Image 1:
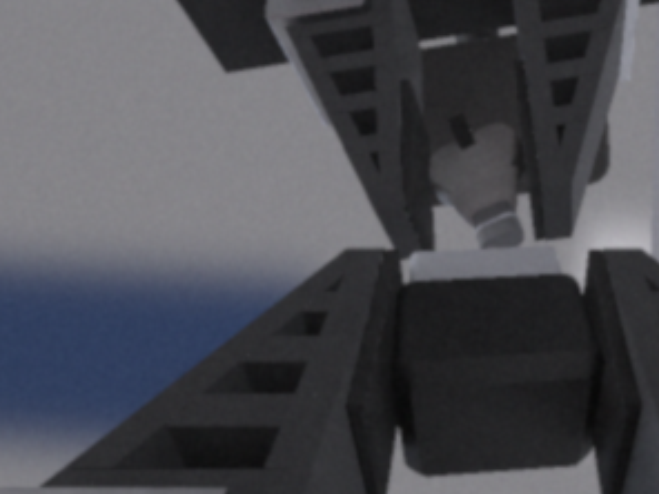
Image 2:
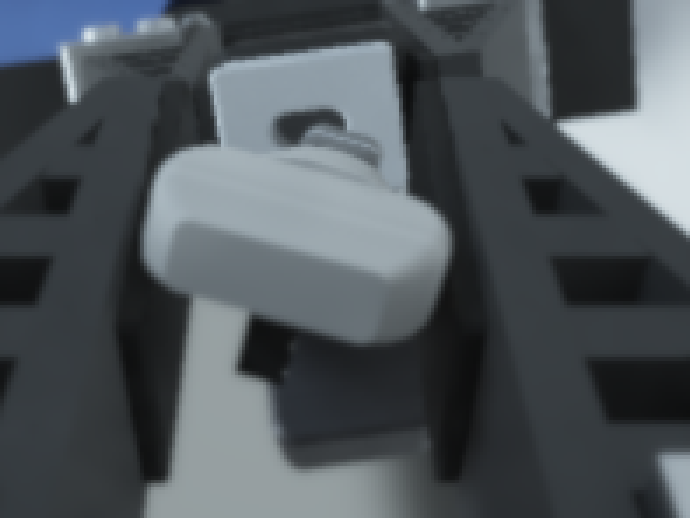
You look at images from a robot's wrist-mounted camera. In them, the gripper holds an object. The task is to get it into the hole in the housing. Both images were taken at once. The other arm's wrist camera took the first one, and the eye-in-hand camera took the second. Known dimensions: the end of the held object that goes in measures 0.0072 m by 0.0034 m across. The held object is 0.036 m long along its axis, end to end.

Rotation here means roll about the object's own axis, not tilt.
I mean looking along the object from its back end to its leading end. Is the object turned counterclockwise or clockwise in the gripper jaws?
clockwise
